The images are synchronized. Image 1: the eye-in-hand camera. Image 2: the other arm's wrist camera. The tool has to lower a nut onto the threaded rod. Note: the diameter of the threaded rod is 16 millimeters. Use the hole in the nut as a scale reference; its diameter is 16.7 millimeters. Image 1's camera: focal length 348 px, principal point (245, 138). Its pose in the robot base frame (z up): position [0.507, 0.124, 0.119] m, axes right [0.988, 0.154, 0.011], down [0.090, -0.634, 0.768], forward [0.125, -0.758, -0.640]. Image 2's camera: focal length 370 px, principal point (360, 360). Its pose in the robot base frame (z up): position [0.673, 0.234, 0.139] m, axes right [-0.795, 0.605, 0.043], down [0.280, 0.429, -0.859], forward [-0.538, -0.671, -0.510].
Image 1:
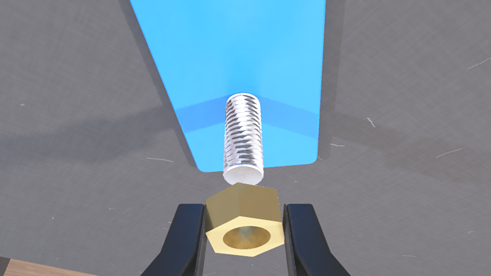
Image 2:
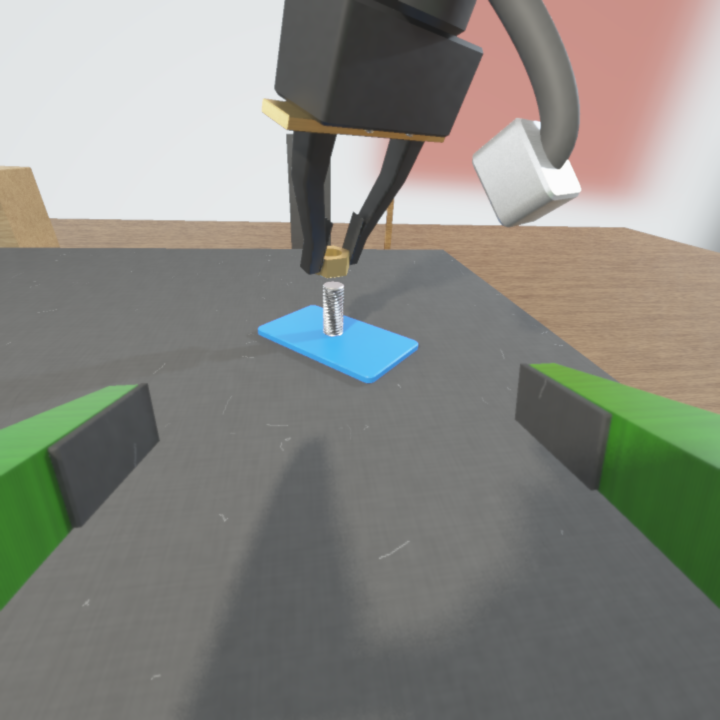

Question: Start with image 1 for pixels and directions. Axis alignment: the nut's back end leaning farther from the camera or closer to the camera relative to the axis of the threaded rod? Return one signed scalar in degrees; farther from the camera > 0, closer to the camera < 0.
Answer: -4
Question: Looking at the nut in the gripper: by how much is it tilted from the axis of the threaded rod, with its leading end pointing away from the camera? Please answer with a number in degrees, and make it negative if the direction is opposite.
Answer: 4
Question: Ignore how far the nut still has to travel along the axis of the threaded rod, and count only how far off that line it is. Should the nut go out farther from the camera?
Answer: No
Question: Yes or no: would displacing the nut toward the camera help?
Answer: Yes
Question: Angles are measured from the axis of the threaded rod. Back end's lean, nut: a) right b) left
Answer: a
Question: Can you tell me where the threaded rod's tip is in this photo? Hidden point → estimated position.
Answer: (243, 176)
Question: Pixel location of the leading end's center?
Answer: (244, 204)
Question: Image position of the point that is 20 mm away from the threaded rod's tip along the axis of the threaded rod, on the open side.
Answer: (244, 225)
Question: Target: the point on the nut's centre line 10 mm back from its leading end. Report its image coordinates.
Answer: (246, 228)
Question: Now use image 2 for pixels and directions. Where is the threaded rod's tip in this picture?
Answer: (333, 284)
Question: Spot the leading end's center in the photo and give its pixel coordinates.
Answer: (330, 270)
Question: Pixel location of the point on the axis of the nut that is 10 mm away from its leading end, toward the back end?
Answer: (330, 257)
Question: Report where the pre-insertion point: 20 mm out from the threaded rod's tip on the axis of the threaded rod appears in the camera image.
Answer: (333, 258)
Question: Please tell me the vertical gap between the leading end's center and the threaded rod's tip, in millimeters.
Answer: 10 mm
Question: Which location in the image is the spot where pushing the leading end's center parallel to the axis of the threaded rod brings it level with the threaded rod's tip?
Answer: (330, 283)
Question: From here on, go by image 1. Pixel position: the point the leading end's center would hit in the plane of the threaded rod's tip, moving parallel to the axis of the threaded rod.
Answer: (244, 181)
